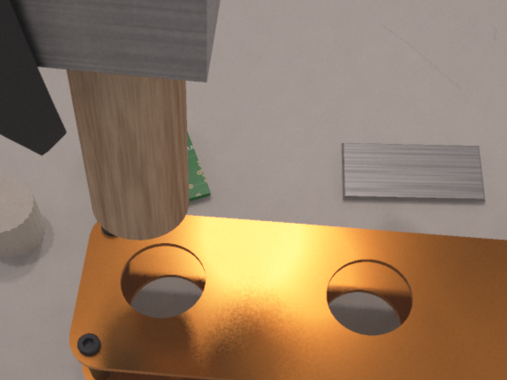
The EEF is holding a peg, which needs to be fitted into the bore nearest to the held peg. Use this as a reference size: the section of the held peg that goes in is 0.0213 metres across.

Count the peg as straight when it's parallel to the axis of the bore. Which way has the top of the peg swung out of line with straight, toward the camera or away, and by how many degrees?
Away from the camera, 6°
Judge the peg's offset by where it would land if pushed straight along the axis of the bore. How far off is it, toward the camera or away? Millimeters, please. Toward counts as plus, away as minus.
-2.7 mm
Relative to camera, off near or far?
Far
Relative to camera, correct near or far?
Near
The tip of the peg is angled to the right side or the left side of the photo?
It is angled to the left side.
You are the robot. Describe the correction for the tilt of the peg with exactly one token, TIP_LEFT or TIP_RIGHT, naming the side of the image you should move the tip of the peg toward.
TIP_RIGHT
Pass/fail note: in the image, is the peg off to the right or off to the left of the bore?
Off to the left
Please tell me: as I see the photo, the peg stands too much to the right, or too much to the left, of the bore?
Too much to the left
